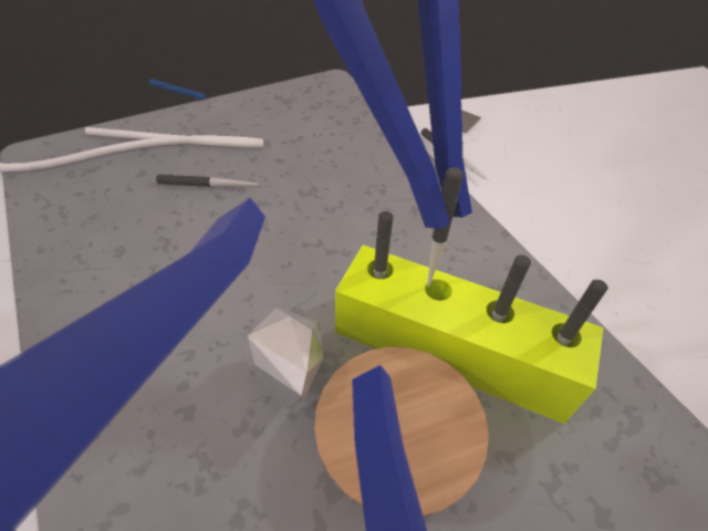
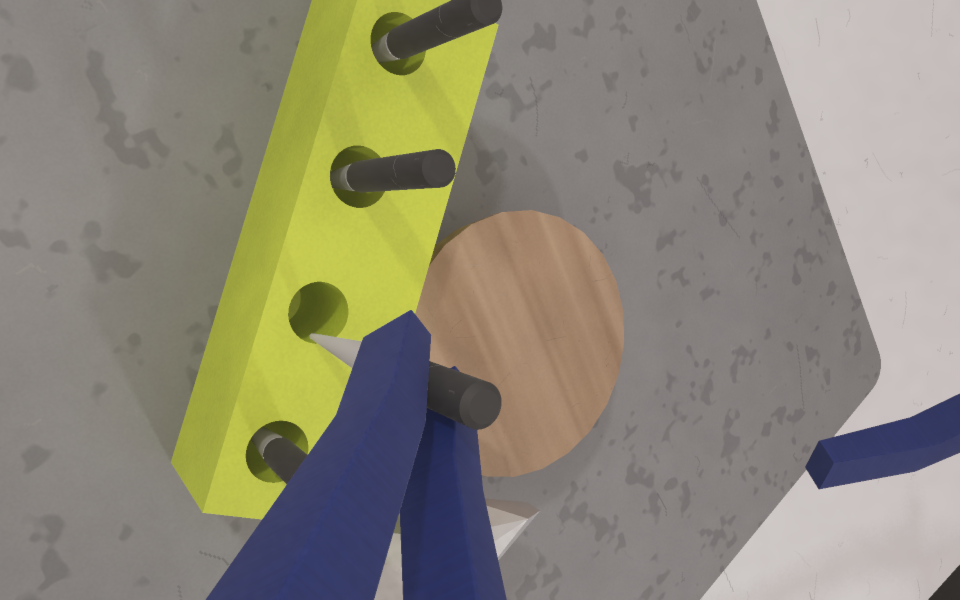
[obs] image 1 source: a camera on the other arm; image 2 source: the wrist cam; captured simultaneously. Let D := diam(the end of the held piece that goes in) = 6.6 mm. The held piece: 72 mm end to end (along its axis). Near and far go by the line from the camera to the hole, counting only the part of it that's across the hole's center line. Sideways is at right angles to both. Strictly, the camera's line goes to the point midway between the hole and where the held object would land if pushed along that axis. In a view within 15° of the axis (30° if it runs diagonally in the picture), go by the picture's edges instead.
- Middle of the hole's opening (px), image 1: (438, 289)
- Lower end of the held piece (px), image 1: (428, 285)
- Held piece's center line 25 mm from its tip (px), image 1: (436, 252)
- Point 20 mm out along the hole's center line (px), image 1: (445, 263)
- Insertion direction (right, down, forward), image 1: [-0.03, 0.65, 0.76]
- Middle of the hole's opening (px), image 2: (318, 312)
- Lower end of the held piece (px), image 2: (312, 336)
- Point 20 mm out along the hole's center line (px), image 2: (353, 323)
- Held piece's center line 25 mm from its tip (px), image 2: (355, 354)
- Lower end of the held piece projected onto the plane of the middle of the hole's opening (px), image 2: (311, 335)
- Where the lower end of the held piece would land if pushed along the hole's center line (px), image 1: (428, 286)
